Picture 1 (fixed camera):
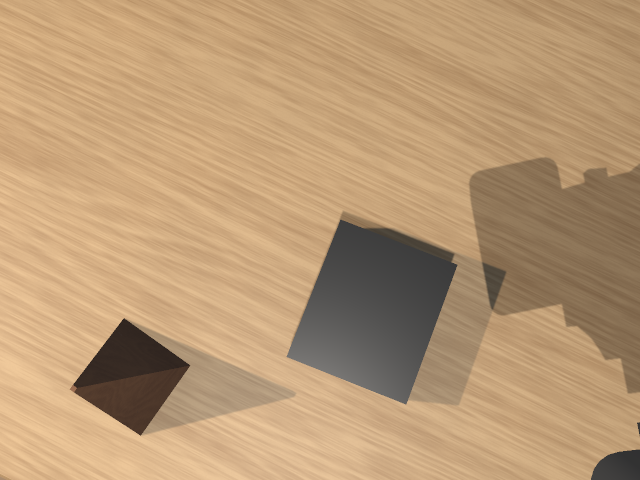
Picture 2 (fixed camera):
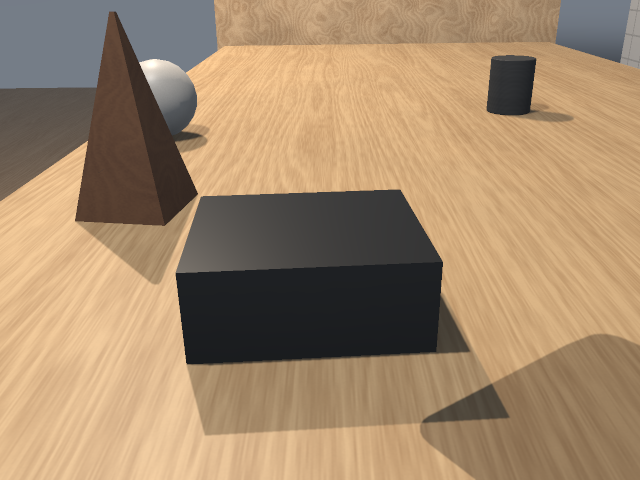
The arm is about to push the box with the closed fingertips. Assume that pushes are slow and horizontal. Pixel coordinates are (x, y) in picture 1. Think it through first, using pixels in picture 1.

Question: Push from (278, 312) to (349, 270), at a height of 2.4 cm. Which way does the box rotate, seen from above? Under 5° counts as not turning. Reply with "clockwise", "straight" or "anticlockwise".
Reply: Center of mass: (370, 311)
Looking along the push, its line passes 2.4 cm left of the center of mass.
Pushing on the left turns it clockwise.
Answer: clockwise
